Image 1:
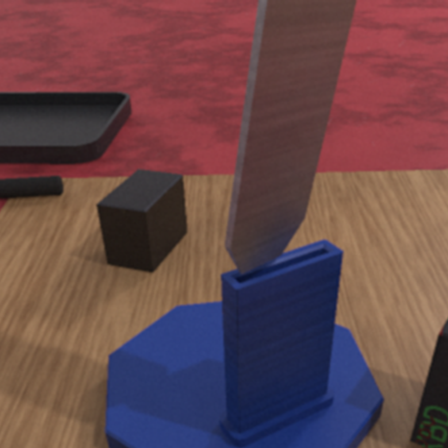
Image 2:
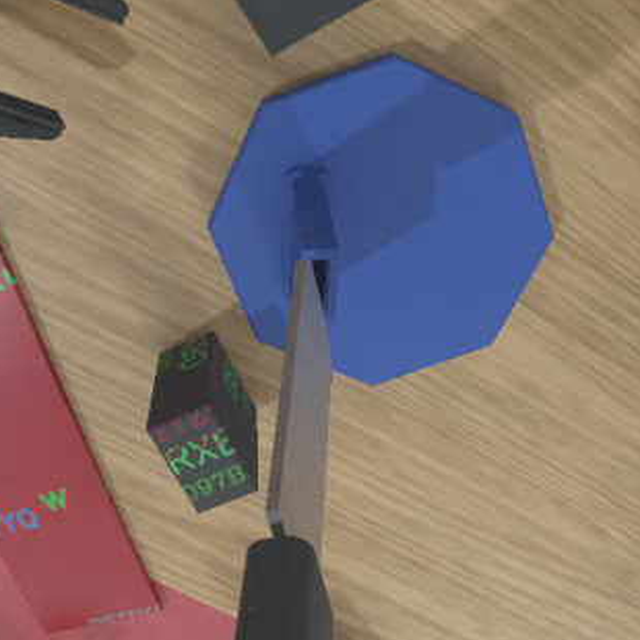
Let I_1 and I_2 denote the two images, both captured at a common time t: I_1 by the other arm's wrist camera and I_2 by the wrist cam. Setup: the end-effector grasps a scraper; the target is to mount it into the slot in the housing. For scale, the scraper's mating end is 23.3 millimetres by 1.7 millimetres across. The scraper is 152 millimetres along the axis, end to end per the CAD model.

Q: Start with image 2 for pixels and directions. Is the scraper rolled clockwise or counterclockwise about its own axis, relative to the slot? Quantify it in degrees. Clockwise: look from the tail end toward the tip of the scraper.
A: 15° counterclockwise
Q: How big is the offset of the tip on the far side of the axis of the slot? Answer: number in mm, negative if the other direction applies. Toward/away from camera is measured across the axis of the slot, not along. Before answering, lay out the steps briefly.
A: Image 2: tip at (316,292), slot at (317,318)
Image 1: tip at (260,263), slot at (283,262)
Let g be the gap along the axis, d the offset away from image 2's camera, and s the offset to the right in image 2
s ≈ 0.5 mm
In image 2 it looks -4.9 mm out along the axis: 0.42 g + 0.91 d = -4.9
In image 1 it looks -0.3 mm out along the axis: 0.85 g + 0.37 d + 0.36 s = -0.3
Solving: g = 2.2 mm, d = -6.4 mm
=> -6.4
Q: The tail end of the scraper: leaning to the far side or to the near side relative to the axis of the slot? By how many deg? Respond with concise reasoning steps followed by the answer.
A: If it were straight, the scraper would be seen about 24° from end-on
It's seen about 30° from end-on
Its tail end leans 30 - 24 = 6° to the far side, so its tip points to the near side
=> 6° to the far side
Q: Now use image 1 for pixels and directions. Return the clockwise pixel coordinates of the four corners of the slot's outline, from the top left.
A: (233,275), (323,245), (330,250), (240,281)
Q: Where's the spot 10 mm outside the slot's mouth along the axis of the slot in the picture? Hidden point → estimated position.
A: (285,222)
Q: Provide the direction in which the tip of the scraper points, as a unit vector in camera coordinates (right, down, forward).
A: [-0.12, 0.76, 0.64]
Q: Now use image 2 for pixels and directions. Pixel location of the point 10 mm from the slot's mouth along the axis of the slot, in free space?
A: (320,341)
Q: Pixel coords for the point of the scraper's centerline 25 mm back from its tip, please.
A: (310,366)
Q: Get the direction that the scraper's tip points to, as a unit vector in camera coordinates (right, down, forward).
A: [0.10, -0.58, 0.81]
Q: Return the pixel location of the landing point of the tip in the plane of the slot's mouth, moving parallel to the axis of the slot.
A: (315,288)
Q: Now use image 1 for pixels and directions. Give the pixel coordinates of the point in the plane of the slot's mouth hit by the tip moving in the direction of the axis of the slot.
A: (260,272)
